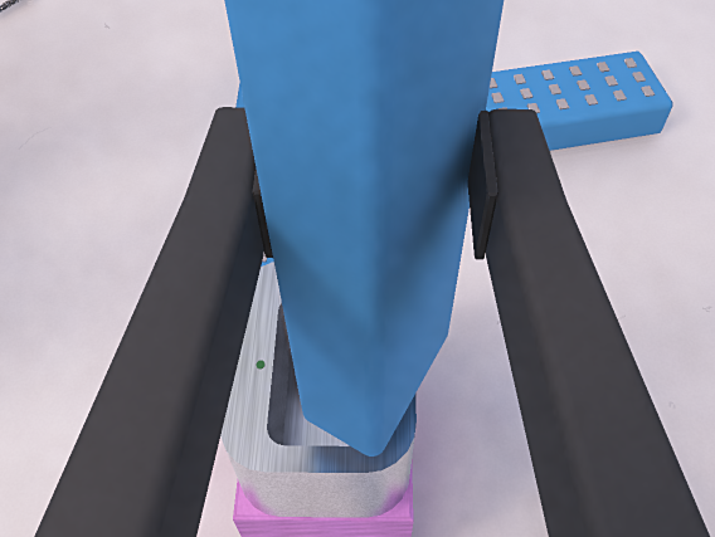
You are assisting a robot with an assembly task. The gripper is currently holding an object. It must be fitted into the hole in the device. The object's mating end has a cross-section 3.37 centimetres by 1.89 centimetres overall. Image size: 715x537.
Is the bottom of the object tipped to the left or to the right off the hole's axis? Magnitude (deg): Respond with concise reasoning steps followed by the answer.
Bottom at (377, 371)
50 mm back along its center line: (379, 243)
If it were straight, that would be at (380, 241)
The difference has a component of 0.9 px to the left
At about 6.11 px/mm, that's 0.9 / 6.11 = 0.1 mm
Its rear end leans asin(0.1 / 50) = 0° that way
Final answer: 0°
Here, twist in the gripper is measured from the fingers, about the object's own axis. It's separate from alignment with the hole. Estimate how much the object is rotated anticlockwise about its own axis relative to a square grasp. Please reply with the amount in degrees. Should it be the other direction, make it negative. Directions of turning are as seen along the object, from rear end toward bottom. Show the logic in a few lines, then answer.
Across its bottom, its midline runs from (346, 354) to (410, 389)
Square in the fingers, that would run from (340, 371) to (415, 372)
So it's rolled about 29° clockwise
Final answer: -29
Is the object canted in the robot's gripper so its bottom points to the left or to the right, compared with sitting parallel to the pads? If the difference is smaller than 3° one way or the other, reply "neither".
neither
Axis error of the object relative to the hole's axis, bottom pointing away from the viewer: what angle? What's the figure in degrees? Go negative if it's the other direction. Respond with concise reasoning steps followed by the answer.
If it were straight, the object would be seen about 24° from end-on
It's seen about 24° from end-on
Its rear end leans 24 - 24 = 0°
Final answer: 0
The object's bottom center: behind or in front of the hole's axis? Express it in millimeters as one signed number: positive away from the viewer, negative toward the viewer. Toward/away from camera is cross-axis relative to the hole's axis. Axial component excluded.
-7.0
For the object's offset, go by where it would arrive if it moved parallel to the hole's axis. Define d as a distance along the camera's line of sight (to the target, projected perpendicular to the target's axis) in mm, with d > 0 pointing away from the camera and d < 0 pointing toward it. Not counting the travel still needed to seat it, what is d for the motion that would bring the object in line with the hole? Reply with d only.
7.0
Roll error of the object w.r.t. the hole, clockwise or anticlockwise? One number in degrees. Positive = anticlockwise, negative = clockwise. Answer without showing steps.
-29
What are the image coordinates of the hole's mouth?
(320, 365)
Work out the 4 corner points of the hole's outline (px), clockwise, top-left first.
(279, 295), (368, 295), (366, 446), (265, 445)
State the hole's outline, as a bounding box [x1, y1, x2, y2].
[265, 295, 368, 446]
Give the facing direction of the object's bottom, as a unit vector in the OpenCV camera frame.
[0.00, 0.64, 0.77]
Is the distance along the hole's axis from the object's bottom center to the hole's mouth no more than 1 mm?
No
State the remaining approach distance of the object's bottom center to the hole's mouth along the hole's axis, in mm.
10.3 mm
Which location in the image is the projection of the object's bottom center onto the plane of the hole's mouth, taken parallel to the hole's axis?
(377, 391)
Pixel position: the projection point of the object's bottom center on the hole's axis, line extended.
(317, 345)
